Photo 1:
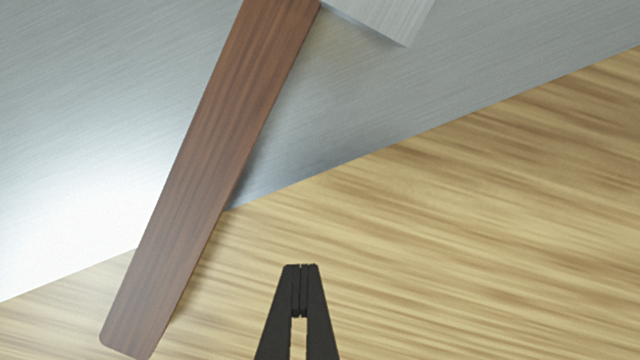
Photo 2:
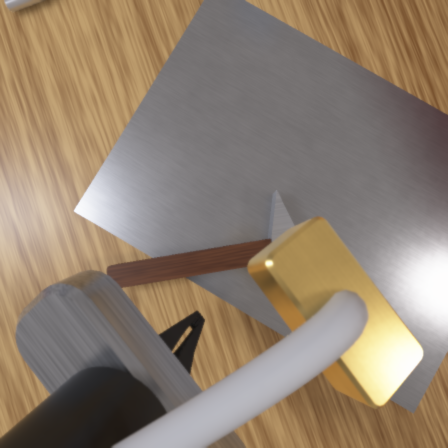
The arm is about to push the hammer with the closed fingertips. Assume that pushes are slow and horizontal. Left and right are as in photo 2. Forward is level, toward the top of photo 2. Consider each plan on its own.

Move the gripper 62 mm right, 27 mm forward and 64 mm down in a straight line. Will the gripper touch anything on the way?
Yes.

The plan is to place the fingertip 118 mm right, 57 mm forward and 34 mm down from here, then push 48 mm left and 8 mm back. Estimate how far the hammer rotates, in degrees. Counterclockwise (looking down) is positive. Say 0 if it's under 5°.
0

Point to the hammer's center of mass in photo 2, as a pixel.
(276, 252)
